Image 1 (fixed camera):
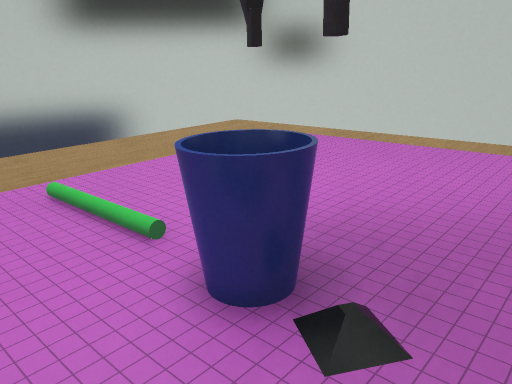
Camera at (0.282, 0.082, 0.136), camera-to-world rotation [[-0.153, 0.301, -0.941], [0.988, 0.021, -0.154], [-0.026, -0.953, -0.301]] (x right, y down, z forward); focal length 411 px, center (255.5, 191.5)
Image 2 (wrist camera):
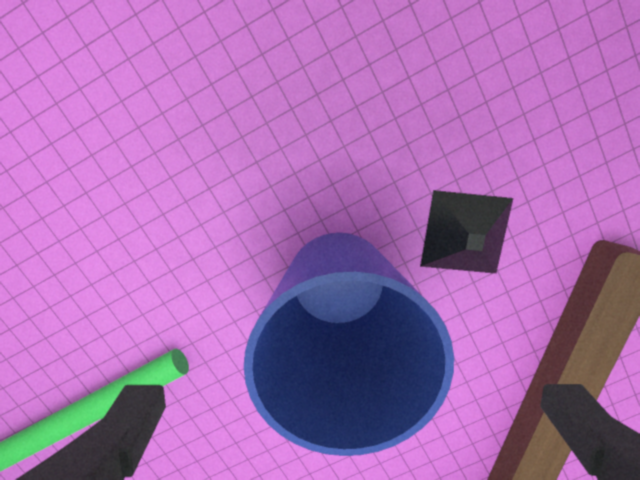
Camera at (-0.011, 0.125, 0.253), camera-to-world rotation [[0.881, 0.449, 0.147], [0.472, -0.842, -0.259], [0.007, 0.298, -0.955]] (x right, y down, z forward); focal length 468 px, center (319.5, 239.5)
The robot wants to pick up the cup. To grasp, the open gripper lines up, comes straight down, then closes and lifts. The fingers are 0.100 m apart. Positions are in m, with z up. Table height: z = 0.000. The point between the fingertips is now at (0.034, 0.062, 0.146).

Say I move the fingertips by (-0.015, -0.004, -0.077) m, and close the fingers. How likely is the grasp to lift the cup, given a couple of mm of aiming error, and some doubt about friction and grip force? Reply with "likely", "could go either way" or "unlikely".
unlikely

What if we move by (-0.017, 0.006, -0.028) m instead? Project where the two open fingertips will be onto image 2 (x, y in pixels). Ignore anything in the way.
(150, 303) and (467, 303)

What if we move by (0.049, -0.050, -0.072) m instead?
(271, 425) and (490, 425)

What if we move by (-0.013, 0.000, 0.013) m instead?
(98, 407) and (520, 406)

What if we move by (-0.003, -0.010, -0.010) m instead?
(154, 398) and (496, 397)
